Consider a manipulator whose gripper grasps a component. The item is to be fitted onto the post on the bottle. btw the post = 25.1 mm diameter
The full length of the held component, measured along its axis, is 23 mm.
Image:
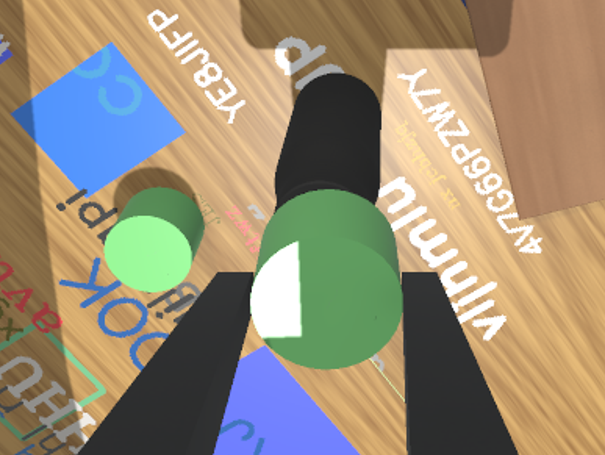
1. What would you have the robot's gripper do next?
Tilt the component's back end 2 degrees left and 2 degrees to the far side, pivoting on its leading end. Shift the component 2.6 mm left and 11.5 mm to the far side. Then guide it straight on.
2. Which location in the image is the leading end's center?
(328, 251)
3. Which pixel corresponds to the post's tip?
(321, 225)
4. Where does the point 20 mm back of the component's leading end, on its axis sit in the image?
(327, 297)
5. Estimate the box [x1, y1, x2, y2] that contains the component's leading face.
[261, 189, 396, 310]
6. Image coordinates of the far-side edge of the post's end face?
(315, 266)
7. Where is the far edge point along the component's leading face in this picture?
(320, 309)
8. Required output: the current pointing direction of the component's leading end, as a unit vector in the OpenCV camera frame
[-0.04, -0.36, 0.93]
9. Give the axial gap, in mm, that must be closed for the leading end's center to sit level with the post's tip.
33.0 mm
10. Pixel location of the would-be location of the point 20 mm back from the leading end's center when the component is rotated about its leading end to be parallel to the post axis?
(322, 301)
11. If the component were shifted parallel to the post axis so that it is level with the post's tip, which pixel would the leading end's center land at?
(336, 187)
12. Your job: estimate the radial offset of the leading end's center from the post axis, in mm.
11.8 mm
